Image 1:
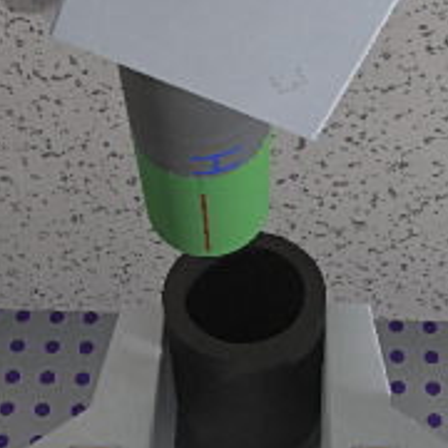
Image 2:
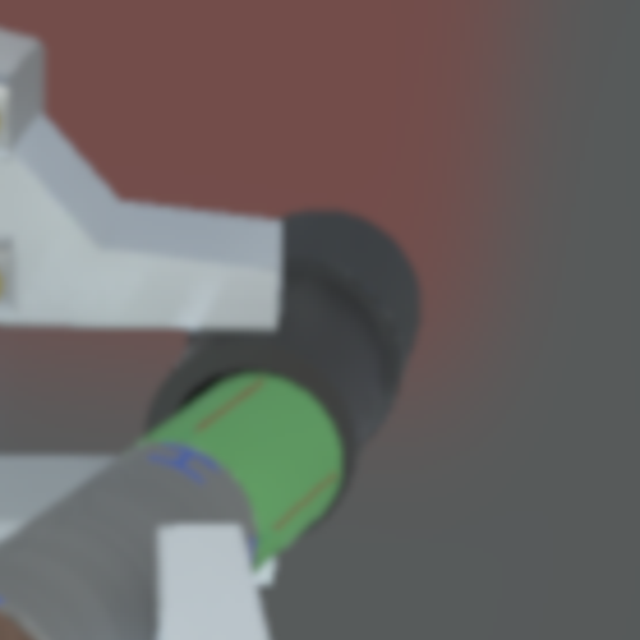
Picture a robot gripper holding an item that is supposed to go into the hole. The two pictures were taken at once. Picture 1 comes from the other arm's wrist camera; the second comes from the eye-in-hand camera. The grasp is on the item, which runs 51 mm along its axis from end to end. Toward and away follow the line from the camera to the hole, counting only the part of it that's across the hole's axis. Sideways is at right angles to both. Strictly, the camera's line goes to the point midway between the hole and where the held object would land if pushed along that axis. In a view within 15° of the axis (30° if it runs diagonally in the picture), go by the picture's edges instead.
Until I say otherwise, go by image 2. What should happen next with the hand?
Tilt the item's back end 12 degrees to the right and 7 degrees nearer to the camera, pivoting on its tip. Move the item 0.002 m to the left and 0.005 m further from the camera. Then slide it straight in.
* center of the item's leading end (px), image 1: [207, 202]
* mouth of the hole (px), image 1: [244, 292]
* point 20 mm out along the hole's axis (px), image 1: [238, 182]
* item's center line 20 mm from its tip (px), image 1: [199, 108]
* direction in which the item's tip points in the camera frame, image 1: [-0.02, 0.40, 0.92]
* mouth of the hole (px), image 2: [249, 445]
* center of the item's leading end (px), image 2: [266, 451]
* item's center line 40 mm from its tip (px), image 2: [46, 630]
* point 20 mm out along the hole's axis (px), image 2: [209, 520]
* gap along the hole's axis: 0.013 m
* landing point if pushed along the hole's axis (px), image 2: [288, 408]
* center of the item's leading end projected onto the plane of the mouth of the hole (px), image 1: [213, 269]
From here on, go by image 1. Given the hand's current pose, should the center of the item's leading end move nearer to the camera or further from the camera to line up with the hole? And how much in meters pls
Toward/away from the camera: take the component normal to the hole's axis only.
nearer, 0.004 m
